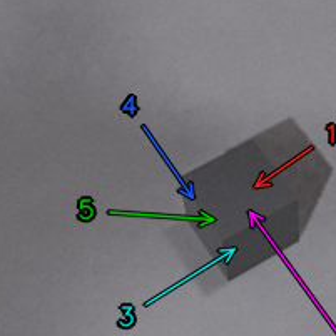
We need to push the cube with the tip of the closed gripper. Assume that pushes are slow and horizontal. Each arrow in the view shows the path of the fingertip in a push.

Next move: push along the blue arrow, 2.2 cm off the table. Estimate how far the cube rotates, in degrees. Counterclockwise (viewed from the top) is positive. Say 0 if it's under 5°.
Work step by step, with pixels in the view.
The push goes from (143, 126) to (192, 197).
In the view, it goes mostly down.
The center of mass is at (240, 210). Projected to the push's height, it's at (239, 200).
The push's line passes left of the center of mass.
Pushing down, left of the center of mass, turns it counterclockwise.
Answer: 20
